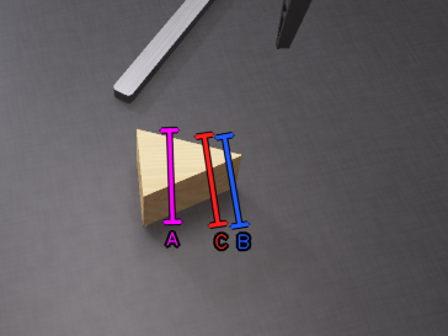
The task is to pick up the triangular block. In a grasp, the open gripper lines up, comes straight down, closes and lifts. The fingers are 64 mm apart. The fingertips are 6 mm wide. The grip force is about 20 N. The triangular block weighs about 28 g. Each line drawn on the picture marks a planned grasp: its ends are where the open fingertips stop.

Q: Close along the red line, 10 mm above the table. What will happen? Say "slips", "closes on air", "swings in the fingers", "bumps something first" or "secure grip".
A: secure grip
